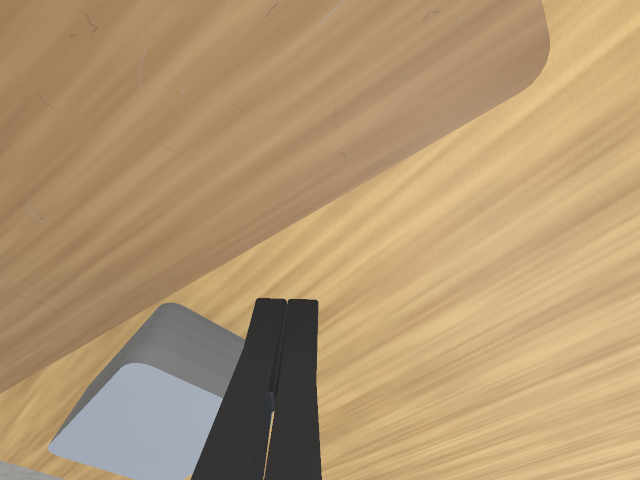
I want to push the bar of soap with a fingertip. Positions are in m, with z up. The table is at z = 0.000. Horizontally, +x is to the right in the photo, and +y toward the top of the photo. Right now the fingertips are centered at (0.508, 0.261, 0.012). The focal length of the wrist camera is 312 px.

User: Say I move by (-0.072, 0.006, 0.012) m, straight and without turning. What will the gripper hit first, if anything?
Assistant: Nothing
